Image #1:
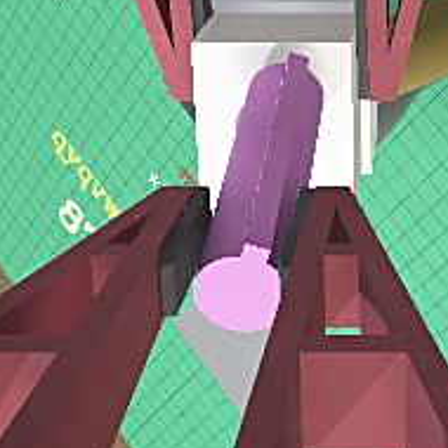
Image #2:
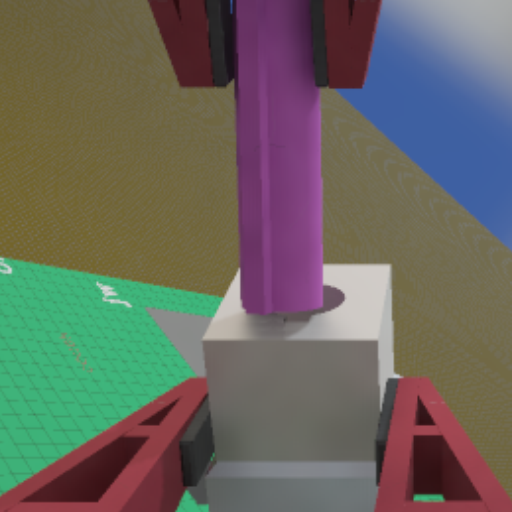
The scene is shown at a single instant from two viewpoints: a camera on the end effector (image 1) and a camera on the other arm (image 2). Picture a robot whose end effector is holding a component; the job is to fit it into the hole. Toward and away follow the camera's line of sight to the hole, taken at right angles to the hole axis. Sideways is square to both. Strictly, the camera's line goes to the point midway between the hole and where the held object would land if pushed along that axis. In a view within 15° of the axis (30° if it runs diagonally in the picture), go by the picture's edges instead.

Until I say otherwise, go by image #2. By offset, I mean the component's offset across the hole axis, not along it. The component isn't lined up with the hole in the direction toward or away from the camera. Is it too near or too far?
Too near
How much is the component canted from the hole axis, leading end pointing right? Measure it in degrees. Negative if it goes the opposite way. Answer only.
-3
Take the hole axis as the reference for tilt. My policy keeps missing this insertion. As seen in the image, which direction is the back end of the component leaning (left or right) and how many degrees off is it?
Right, 3 degrees
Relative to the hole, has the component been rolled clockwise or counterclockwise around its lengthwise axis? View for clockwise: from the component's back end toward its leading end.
clockwise
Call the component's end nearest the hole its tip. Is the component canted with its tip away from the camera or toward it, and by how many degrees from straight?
Tip toward the camera, 14°
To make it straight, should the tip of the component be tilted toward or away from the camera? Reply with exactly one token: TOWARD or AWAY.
AWAY
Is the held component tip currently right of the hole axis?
no
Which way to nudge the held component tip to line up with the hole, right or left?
right
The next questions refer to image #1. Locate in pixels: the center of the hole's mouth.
(274, 129)
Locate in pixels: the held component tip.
(286, 96)
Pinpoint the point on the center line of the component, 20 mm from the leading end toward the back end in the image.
(269, 170)
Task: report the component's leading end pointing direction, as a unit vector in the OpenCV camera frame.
[0.00, -0.52, 0.85]
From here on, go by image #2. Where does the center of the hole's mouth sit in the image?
(304, 299)
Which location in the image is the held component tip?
(282, 305)
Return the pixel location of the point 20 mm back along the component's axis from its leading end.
(279, 167)
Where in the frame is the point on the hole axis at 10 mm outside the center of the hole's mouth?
(299, 237)
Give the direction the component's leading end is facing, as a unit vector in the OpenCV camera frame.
[-0.01, 0.98, 0.18]
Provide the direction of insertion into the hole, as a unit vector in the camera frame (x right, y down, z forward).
[0.00, 0.91, 0.42]
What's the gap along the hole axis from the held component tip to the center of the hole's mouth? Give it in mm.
2 mm
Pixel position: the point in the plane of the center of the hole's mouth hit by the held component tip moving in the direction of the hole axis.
(283, 315)
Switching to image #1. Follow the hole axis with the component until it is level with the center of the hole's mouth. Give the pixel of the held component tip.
(287, 93)
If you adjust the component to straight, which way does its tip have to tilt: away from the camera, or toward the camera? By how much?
Away from the camera, 13 degrees
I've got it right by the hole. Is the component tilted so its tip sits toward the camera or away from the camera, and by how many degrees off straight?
Tip toward the camera, 13°
